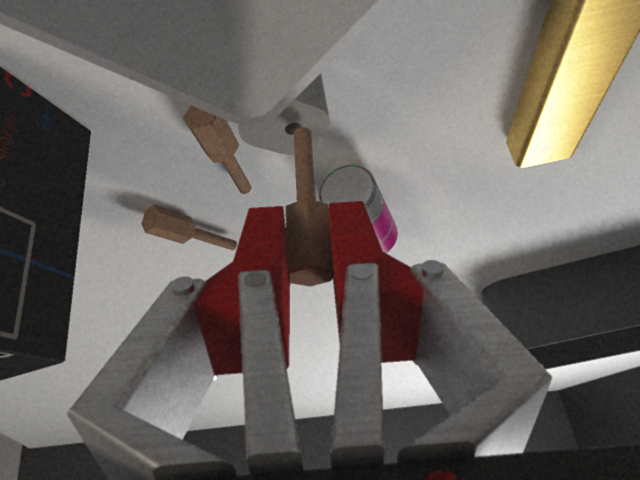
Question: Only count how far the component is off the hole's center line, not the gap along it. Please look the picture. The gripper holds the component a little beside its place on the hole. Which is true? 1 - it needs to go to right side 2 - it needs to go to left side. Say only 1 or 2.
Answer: 2
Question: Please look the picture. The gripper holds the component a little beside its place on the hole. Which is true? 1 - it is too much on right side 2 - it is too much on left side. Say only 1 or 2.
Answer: 1
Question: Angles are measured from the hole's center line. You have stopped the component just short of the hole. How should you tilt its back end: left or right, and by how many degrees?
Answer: Right, 4°
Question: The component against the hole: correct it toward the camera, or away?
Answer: away
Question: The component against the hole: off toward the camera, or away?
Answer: toward the camera
